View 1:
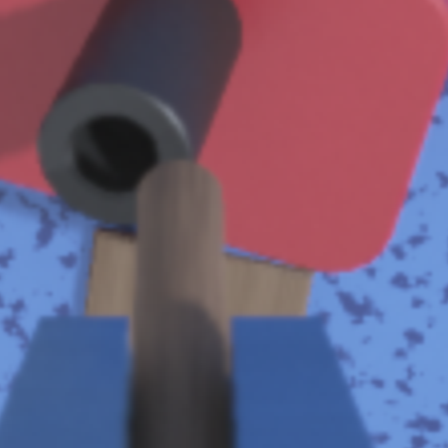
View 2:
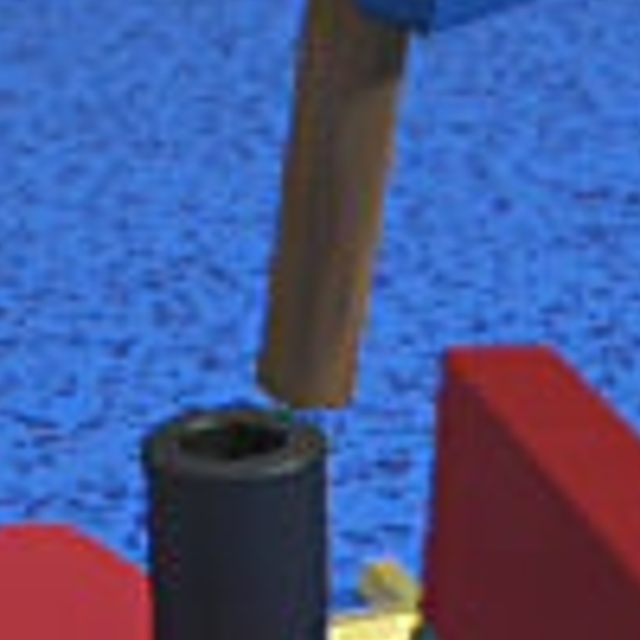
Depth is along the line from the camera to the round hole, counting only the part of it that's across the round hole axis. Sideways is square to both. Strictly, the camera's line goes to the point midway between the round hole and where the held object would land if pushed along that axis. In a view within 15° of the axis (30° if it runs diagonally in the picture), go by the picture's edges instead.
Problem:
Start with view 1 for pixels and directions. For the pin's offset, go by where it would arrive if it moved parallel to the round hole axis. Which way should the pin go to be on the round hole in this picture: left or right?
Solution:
left

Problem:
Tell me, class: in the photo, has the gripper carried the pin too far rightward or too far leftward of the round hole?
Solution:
It has carried it too far rightward.

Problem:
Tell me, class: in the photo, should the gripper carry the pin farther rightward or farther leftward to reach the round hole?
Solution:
It should carry it farther leftward.

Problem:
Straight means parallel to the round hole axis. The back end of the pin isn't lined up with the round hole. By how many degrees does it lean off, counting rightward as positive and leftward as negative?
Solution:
+10°

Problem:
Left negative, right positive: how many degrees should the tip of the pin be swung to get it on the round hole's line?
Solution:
10°

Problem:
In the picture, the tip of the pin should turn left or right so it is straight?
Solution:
right
